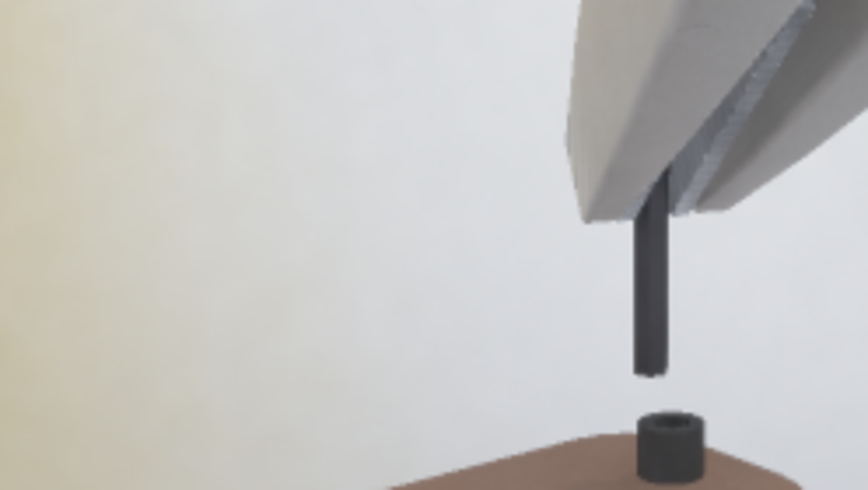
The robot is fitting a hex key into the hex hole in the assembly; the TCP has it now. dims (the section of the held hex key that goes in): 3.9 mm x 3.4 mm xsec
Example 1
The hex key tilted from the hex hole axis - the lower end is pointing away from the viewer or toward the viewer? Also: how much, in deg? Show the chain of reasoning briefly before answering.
If it were straight, the hex key would be seen about 73° from end-on
It's seen about 72° from end-on
Its tail end leans 73 - 72 = 1° toward the viewer, so its lower end points away from the viewer
=> away, 1°

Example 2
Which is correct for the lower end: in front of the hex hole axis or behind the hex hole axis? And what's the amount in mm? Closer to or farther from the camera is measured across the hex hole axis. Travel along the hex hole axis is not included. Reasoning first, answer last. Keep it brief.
Lower end at (650, 373), hex hole at (671, 422)
Gap along the axis ≈ 3.6 mm
Pushed straight in, it lands at (650, 405)
Its miss has a component of 16.1 px away from the viewer
Scale that way ≈ 2.99 px/mm
Offset = 16.1 / 2.99 = 5.4 mm
=> behind, 5.4 mm

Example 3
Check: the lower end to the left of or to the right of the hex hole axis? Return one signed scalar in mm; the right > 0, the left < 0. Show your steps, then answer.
Lower end at (650, 373), hex hole at (671, 422)
Gap along the axis ≈ 3.6 mm
Pushed straight in, it lands at (650, 405)
Its miss has a component of 20.7 px to the left
Scale that way ≈ 9.54 px/mm
Offset = 20.7 / 9.54 = 2.2 mm
=> -2.2

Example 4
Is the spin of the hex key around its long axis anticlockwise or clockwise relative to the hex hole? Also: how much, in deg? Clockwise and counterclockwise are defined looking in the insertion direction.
Unclear from this view: somewhere between 50° clockwise and 6° clockwise. A closer look or another angle would help.
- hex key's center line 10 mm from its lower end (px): (651, 280)
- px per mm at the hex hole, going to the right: 9.6
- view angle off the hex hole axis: 72°
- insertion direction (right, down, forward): [0.02, 0.91, 0.42]
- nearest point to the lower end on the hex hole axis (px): (671, 388)
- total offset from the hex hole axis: 5.8 mm
